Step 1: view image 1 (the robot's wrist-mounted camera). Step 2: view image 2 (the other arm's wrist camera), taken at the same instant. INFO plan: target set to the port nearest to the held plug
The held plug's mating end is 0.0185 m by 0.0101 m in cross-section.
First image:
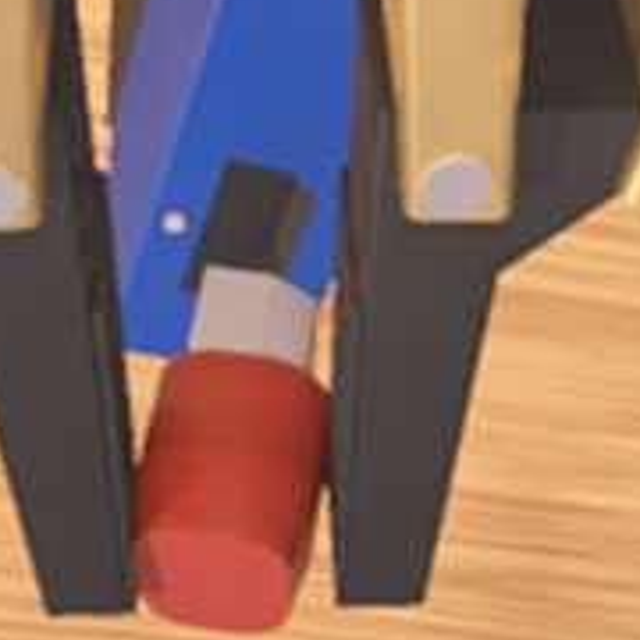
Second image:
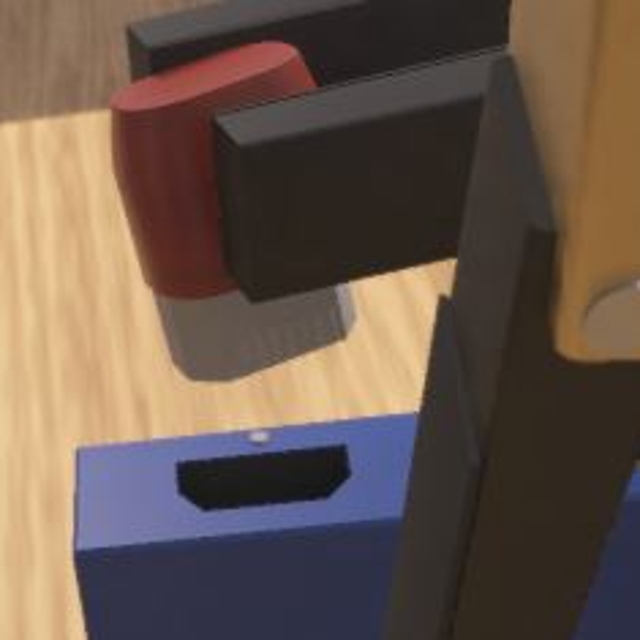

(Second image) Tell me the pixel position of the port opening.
(263, 478)
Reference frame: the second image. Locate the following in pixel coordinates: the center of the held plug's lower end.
(271, 348)
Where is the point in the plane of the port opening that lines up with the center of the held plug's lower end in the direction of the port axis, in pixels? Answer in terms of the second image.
(282, 477)
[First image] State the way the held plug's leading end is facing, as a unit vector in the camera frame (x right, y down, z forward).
[0.14, -0.86, 0.49]
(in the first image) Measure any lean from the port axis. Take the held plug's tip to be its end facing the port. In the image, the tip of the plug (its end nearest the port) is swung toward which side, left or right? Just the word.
right
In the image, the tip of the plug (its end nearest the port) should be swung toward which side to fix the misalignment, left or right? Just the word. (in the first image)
left
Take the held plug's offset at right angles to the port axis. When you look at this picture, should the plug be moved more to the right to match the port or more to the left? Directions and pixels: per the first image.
left
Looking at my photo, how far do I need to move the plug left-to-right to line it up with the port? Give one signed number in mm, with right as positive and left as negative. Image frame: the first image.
-0.8 mm
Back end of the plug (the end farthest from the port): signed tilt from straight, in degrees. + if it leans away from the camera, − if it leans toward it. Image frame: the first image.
5°
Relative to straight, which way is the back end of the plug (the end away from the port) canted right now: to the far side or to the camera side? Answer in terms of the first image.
Far side
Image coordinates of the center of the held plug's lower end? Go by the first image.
(263, 335)
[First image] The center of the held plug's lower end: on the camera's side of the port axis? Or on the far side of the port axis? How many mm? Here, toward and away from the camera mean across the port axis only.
Camera's side, 1.8 mm
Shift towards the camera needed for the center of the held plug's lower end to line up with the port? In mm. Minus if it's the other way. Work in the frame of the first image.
-1.8
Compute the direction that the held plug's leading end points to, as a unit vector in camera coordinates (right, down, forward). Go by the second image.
[0.25, 0.81, 0.52]
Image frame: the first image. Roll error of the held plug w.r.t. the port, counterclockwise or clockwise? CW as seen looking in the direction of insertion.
Counterclockwise
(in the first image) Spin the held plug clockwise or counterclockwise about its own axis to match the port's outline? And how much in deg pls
Clockwise, 17°
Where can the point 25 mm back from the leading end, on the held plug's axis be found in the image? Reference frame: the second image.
(209, 102)
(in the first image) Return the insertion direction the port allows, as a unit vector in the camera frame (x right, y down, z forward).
[-0.05, -0.82, 0.57]
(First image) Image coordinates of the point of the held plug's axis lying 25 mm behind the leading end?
(217, 559)
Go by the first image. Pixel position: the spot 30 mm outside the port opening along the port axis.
(259, 467)
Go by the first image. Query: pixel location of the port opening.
(250, 237)
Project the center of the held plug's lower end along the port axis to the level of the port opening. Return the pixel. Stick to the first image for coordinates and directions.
(258, 223)
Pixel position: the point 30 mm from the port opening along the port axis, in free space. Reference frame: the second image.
(239, 214)
